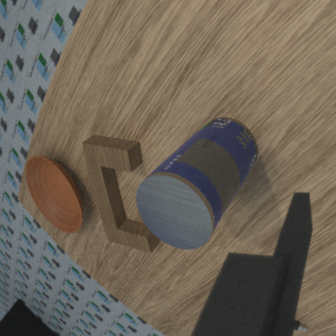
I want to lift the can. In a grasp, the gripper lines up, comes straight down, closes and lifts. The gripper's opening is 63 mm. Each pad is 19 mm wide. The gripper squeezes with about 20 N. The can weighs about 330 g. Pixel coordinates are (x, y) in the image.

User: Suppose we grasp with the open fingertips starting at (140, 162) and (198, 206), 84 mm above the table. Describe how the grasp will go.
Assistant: A finger hits the can on the way in.
